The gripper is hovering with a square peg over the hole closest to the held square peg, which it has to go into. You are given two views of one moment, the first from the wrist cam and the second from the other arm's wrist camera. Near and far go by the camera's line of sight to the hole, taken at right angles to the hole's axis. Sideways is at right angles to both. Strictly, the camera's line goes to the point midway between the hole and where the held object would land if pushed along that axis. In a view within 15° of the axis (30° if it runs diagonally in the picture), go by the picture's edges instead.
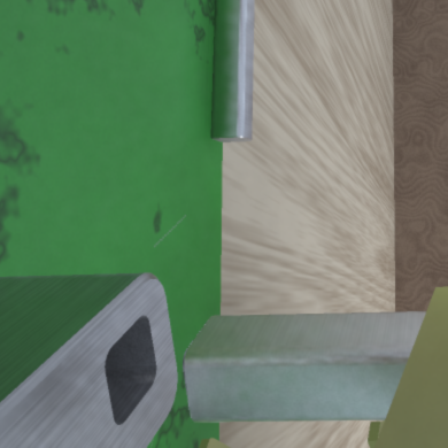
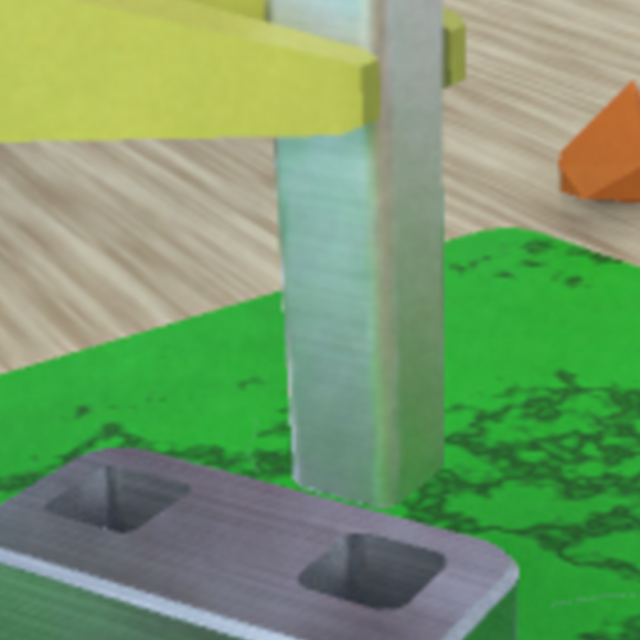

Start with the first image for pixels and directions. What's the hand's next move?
It's lined up and straight, so slide it straight in.
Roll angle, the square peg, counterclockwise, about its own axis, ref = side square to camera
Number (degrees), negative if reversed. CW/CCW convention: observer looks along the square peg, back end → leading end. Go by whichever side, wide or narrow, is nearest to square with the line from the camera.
+35
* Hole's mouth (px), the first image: (132, 367)
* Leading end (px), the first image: (202, 366)
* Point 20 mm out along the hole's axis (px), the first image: (257, 365)
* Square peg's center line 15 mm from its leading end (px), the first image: (297, 365)
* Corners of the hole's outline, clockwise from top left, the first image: (147, 309), (158, 377), (116, 433), (102, 356)
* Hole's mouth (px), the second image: (373, 569)
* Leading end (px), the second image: (370, 473)
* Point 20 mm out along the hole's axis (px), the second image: (367, 393)
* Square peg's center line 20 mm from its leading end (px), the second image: (364, 283)
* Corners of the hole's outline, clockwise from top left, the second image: (287, 583), (353, 528), (456, 556), (396, 615)
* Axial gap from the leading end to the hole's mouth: 11.2 mm
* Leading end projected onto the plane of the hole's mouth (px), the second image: (373, 569)
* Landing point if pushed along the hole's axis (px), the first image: (132, 367)
